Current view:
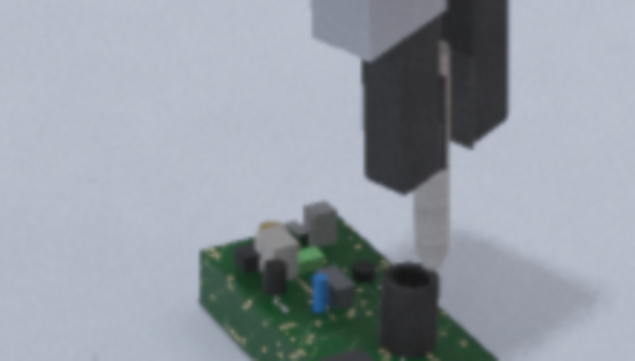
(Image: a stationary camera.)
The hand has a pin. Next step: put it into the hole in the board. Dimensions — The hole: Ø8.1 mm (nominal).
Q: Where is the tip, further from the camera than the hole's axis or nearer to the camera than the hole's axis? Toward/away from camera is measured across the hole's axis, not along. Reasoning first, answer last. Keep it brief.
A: Tip at [432, 263], hole at [411, 276]
Gap along the axis ≈ 5.4 mm
Pushed straight in, it lands at [431, 286]
Its miss has a component of 9.0 px nearer to the camera
Scale that way ≈ 2.57 px/mm
Offset = 9.0 / 2.57 = 3.5 mm
So: nearer

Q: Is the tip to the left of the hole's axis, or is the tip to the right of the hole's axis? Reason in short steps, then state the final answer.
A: Tip at [432, 263], hole at [411, 276]
Gap along the axis ≈ 5.4 mm
Pushed straight in, it lands at [431, 286]
Its miss has a component of 20.5 px to the right
Scale that way ≈ 4.95 px/mm
Offset = 20.5 / 4.95 = 4.1 mm
So: right

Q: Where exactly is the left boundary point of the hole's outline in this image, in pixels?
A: [391, 274]

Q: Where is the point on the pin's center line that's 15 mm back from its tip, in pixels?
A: [431, 203]

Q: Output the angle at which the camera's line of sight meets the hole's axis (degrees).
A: 59°

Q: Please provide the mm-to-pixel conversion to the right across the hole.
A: 4.9

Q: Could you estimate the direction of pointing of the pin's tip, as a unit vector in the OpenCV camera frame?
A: [0.07, 0.85, 0.52]

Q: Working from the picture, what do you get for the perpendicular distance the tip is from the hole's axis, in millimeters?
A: 5.4 mm
